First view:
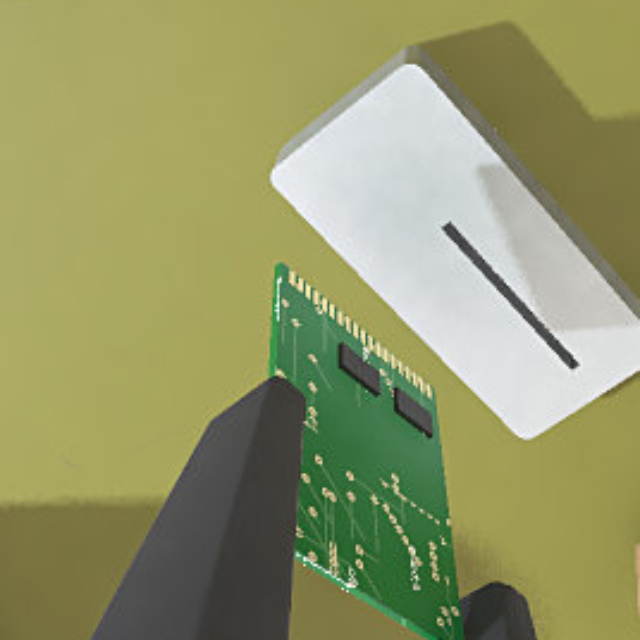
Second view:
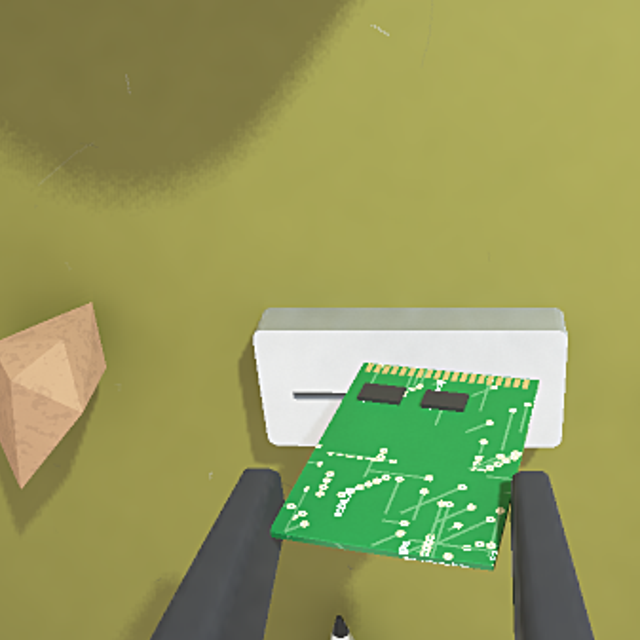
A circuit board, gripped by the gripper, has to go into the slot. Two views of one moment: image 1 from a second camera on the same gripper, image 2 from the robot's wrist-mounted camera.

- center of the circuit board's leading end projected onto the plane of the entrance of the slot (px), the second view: [452, 332]

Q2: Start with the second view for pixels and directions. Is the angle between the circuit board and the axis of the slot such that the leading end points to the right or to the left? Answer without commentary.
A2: right
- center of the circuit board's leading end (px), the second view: [450, 373]
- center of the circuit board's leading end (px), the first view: [358, 330]
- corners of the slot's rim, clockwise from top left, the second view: [292, 392], [451, 393], [451, 400], [293, 399]

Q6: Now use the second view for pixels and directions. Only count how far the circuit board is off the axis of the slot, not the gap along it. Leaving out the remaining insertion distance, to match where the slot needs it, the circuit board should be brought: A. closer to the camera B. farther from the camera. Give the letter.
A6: B
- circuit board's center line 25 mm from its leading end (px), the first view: [362, 429]
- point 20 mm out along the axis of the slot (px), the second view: [363, 443]

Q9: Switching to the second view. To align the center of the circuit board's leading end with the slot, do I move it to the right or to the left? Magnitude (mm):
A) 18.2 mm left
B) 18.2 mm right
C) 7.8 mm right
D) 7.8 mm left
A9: A

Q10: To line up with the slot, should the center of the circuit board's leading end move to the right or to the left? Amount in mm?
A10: 18.2 mm left
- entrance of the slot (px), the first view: [513, 299]
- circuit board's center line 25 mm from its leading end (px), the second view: [424, 437]
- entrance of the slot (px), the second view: [371, 396]
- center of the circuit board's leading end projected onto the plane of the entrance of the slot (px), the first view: [367, 279]
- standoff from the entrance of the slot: 18.9 mm
